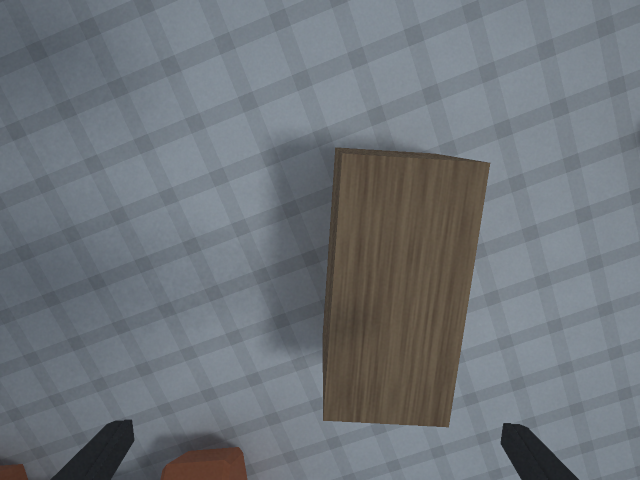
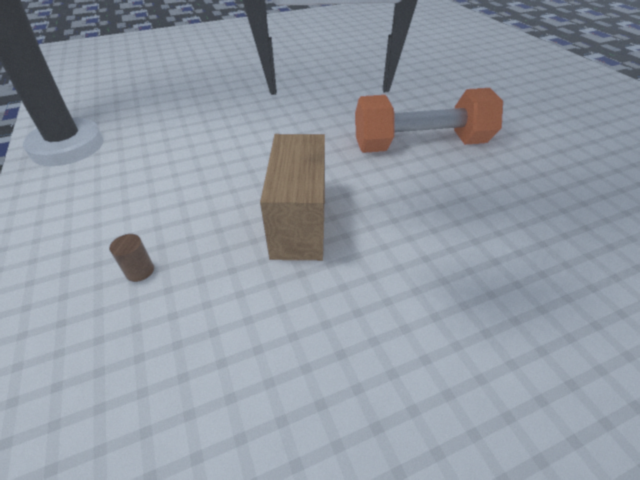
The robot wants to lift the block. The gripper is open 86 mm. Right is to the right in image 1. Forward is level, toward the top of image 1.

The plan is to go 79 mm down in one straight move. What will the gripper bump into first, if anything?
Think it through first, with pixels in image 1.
Path of the gripper's tip: (317, 430) to (318, 301)
Height above the table: 138 mm to 59 mm
After 66 mm, a finger hits the block at (434, 309).
Answer: The block
